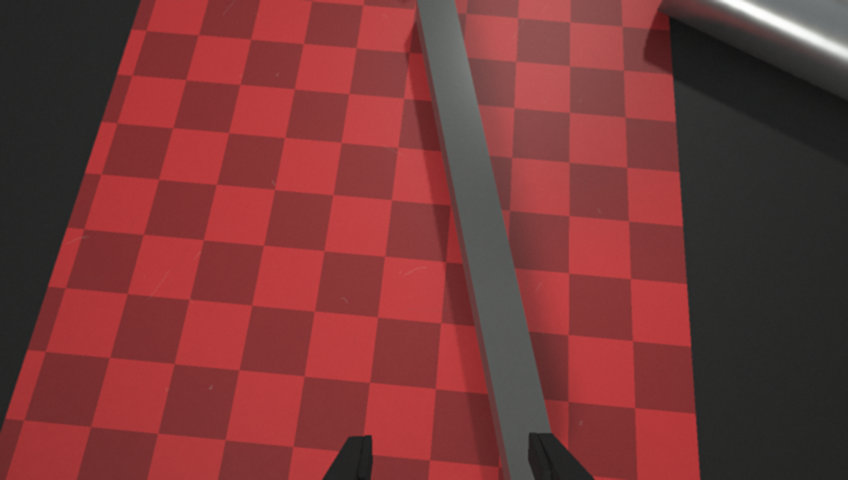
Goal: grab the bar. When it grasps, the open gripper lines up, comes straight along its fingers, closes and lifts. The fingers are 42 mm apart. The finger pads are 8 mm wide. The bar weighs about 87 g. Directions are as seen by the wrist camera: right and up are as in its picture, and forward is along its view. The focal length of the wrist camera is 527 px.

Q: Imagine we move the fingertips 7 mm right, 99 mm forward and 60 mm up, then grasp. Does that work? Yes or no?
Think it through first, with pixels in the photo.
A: Open fingertips: [408, 231] and [500, 230]
Their height above the table: 18 mm
Way in: a finger hits the bar at [505, 239].
Answer: No
